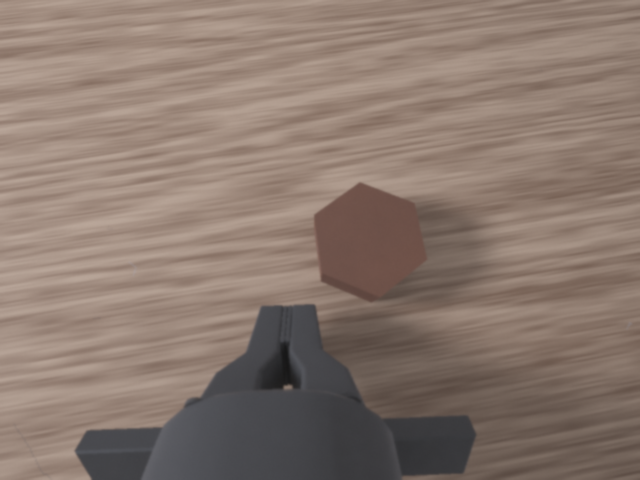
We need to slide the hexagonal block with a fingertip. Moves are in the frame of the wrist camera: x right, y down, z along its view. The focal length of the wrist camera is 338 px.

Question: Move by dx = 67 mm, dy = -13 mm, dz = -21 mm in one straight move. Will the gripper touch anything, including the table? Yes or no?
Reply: No

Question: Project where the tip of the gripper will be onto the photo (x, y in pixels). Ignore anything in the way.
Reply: (494, 302)

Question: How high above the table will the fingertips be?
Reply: 37 mm
